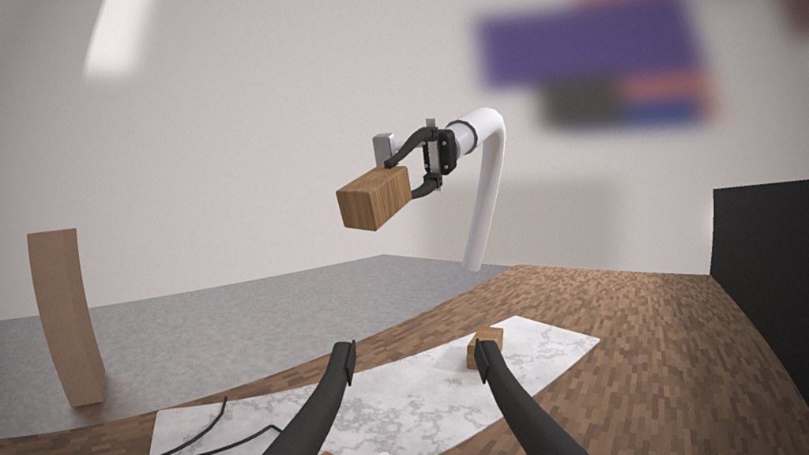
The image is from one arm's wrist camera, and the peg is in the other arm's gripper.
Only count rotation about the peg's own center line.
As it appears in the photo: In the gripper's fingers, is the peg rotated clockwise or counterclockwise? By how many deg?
2° counterclockwise

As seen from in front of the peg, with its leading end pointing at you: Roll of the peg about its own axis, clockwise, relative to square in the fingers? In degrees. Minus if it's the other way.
-2

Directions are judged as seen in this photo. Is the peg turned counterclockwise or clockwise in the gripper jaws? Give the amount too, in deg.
2° counterclockwise
